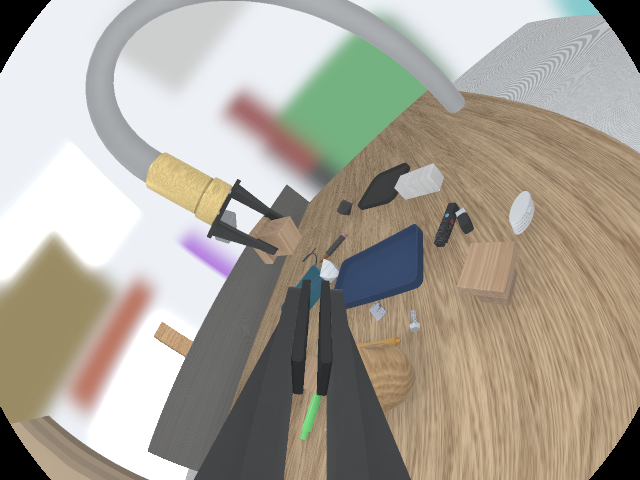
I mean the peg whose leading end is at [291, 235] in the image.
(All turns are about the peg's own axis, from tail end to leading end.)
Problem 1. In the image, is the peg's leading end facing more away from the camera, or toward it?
toward

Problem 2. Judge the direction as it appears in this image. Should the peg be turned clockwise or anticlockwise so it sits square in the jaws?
anticlockwise

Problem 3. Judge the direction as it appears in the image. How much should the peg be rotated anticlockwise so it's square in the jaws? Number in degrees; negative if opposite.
16

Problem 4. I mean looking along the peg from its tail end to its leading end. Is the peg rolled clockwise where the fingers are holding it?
no
